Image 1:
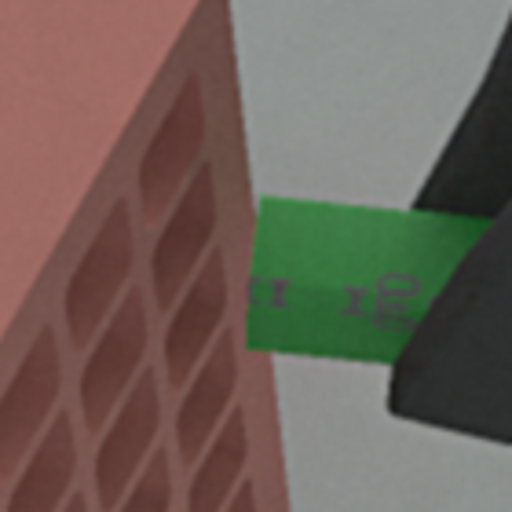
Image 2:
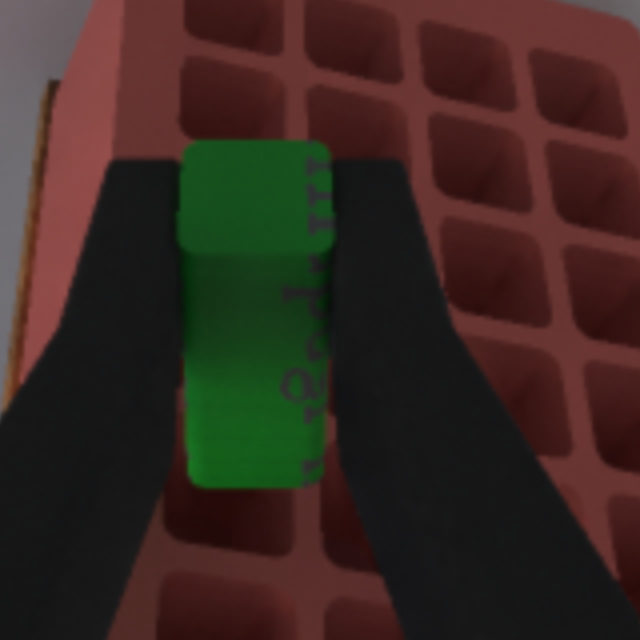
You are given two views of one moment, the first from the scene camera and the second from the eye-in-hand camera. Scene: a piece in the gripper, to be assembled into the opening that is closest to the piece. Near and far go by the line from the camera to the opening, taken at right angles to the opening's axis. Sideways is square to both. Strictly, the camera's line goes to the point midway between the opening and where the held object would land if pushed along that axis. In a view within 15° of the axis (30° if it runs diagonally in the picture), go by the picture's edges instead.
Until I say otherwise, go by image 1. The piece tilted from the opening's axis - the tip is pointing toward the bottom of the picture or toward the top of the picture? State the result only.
down
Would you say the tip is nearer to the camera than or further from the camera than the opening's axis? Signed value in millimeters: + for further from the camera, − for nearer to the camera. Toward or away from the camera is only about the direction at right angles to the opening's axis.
1.6
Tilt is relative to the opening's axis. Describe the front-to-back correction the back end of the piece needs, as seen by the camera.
Leaning toward the camera
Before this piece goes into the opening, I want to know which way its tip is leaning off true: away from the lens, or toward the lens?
Toward the lens
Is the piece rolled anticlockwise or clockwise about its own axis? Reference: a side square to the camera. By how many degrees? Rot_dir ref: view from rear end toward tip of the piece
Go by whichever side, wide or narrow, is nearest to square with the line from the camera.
clockwise, 32°
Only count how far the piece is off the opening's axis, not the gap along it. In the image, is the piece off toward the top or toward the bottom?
Bottom
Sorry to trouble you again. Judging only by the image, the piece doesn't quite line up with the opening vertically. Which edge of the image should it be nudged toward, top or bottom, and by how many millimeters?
Top, 0.9 mm
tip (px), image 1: (252, 272)
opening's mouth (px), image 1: (184, 238)
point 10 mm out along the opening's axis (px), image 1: (262, 267)
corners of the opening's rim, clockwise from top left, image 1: (208, 151), (217, 223), (160, 323), (149, 253)
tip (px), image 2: (256, 427)
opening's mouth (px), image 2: (229, 483)
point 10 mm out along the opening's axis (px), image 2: (259, 437)
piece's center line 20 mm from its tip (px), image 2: (256, 306)
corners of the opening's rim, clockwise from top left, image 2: (166, 408), (293, 432), (295, 561), (160, 538)
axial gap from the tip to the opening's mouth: 8.7 mm
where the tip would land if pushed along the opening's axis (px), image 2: (229, 467)
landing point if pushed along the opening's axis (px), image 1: (185, 247)
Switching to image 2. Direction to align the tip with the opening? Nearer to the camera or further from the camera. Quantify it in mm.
nearer, 1.6 mm
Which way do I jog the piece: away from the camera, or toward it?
toward
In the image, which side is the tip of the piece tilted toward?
Right
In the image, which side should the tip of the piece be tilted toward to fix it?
Left
